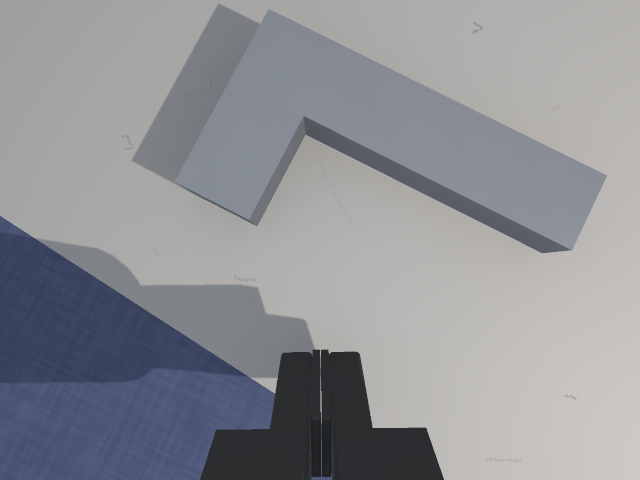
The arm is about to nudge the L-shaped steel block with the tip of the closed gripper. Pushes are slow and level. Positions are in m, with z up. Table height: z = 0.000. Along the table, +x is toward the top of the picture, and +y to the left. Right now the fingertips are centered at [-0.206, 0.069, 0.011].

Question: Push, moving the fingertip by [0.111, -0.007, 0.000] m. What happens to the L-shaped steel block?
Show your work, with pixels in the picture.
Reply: The push goes from [320, 373] to [341, 11].
In the picture, it goes mostly up.
The center of mass is at [371, 140].
The push's line passes left of the center of mass.
Pushing up, left of the center of mass, turns it clockwise.
Answer: It slides, and turns clockwise by about 20° (seen from above).

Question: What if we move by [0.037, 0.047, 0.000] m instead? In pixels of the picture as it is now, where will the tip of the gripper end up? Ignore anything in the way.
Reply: [163, 247]
